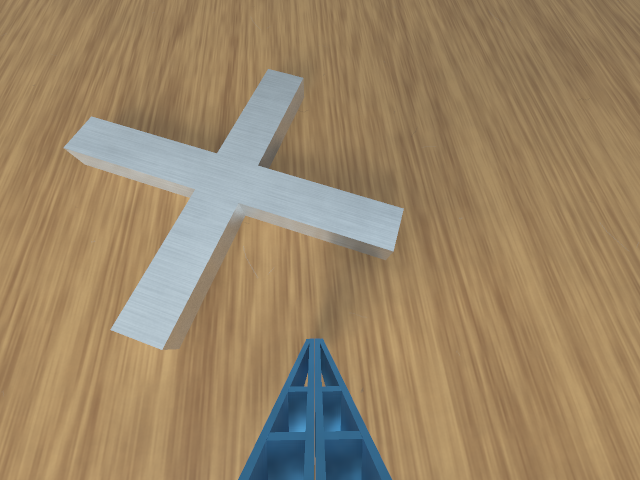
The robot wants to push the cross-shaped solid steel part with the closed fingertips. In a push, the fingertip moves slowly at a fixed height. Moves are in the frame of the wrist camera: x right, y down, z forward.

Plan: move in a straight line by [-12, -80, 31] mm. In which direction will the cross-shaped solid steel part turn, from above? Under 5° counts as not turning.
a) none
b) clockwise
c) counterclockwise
c
